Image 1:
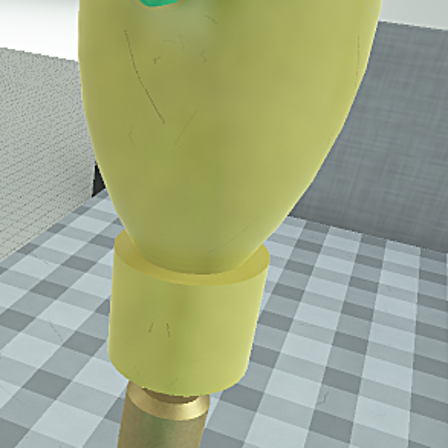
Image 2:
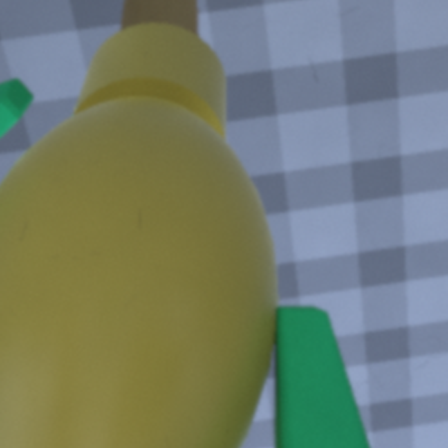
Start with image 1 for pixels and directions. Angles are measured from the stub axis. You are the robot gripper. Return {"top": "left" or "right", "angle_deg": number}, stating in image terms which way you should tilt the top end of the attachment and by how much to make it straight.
{"top": "right", "angle_deg": 3}
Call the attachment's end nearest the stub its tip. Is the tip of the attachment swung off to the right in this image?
Yes.
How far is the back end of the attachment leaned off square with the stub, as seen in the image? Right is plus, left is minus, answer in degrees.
-3°
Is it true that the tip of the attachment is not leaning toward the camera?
Yes
